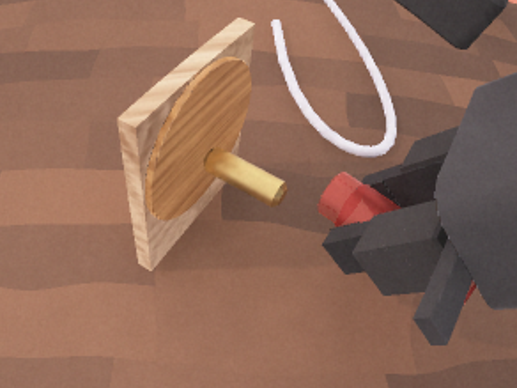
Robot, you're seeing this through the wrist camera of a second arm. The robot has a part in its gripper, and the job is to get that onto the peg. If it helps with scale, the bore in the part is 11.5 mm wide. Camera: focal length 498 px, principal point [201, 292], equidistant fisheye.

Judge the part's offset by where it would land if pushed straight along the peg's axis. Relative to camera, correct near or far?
Near
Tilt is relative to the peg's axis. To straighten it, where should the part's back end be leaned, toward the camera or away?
It should be leaned away from the camera.
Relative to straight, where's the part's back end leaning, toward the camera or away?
It's leaning toward the camera.
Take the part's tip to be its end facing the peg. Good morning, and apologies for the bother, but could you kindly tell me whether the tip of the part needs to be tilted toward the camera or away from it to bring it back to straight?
Toward
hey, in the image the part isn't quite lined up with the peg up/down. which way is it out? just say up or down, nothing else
up
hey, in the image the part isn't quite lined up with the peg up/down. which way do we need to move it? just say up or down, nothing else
down
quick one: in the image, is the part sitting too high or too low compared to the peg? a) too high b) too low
a
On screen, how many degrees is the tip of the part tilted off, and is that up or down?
5°, up
